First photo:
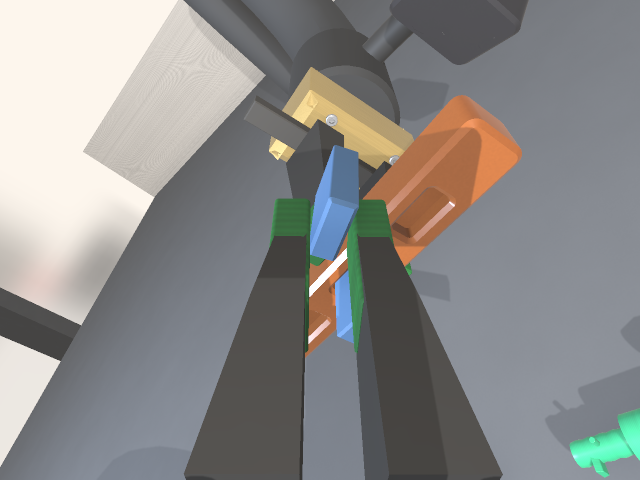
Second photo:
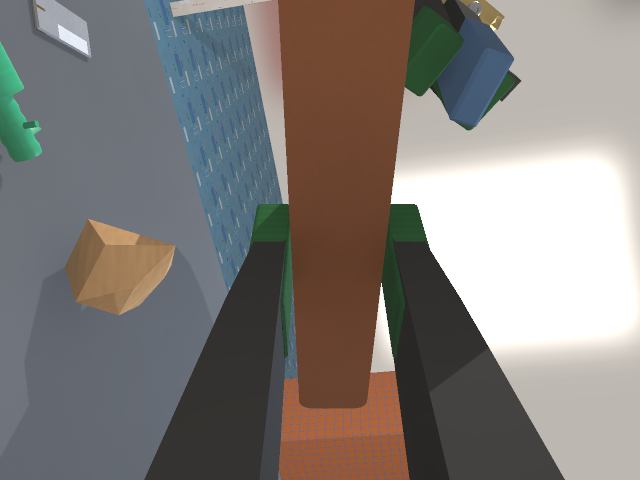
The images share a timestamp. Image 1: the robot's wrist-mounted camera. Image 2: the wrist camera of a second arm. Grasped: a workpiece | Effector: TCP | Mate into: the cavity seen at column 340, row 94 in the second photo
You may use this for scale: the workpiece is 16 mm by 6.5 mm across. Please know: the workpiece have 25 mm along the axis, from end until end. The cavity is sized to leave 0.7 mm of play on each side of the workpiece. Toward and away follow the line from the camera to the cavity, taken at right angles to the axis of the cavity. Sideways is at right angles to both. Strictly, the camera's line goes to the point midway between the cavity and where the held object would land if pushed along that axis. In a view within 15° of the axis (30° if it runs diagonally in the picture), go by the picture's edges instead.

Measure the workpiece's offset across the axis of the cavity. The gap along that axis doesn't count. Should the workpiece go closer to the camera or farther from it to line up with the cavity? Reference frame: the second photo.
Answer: Closer
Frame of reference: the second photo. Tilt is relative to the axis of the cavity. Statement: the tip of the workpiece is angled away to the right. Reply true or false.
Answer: false
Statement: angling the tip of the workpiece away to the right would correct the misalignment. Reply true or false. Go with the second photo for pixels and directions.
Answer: true
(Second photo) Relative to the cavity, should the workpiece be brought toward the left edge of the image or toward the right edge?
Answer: It should be brought toward the left edge.
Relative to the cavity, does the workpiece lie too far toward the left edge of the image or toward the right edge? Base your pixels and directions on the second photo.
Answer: It lies too far toward the right edge.
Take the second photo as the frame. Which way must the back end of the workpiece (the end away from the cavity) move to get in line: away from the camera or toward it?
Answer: Toward it
